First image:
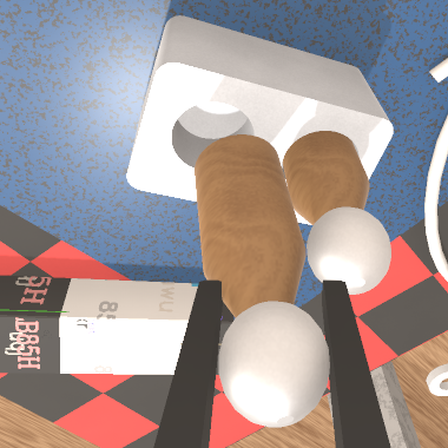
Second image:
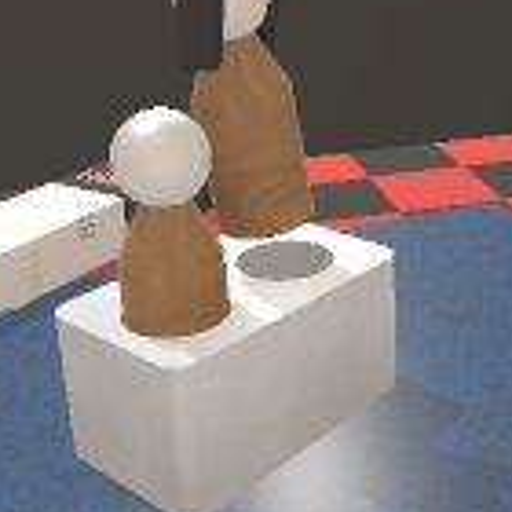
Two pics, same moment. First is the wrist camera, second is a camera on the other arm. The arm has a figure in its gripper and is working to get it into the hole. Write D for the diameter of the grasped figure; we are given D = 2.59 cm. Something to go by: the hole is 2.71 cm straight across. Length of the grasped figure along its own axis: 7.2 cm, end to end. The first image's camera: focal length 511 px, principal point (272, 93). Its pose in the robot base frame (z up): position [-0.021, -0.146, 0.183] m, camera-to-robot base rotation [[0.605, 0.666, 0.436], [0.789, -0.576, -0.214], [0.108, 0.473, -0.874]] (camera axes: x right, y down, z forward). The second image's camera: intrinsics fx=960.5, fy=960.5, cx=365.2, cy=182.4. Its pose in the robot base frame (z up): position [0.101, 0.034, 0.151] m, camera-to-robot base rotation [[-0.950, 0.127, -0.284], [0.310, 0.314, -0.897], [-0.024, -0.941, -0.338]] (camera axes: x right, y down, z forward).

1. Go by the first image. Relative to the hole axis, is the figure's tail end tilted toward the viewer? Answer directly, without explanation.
No
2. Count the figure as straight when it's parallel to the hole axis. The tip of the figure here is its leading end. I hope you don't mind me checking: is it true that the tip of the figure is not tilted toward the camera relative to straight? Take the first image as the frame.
No
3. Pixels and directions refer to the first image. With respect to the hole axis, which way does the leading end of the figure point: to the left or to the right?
Left
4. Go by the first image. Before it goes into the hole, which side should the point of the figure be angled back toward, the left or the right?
It should be angled back toward the right.
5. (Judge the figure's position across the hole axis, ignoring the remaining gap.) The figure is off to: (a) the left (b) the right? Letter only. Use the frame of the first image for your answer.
b
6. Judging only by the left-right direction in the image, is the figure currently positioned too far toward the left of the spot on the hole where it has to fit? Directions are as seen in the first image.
No
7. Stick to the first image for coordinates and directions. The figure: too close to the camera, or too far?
Too far
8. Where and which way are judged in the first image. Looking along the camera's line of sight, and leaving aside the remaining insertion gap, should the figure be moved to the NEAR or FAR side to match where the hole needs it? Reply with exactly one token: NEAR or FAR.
NEAR
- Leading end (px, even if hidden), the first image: (237, 166)
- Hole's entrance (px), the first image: (213, 138)
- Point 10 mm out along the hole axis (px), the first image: (213, 155)
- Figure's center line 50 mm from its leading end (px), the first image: (265, 316)
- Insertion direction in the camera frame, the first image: [-0.11, -0.47, 0.87]
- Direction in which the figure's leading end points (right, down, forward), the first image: [-0.18, -0.56, 0.81]
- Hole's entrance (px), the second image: (285, 259)
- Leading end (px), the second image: (266, 219)
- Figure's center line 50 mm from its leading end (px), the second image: (229, 35)
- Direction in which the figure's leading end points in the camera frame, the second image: [0.15, 0.92, 0.37]
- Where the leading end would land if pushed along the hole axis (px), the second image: (270, 269)
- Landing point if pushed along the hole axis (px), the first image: (235, 140)
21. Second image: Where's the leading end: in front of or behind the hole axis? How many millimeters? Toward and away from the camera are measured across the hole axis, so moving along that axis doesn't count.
In front, 6 mm
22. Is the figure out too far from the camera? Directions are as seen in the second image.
No
